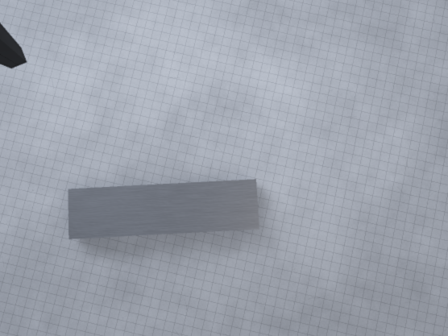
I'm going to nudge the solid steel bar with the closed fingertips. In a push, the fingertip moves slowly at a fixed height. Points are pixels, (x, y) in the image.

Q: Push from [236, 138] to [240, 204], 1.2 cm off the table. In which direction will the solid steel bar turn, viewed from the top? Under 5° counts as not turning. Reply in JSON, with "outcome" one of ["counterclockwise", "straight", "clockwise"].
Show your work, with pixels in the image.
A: In the image, it goes mostly down.
The center of mass is at [164, 208].
The push's line passes right of the center of mass.
Pushing down, right of the center of mass, turns it clockwise.
Answer: {"outcome": "clockwise"}
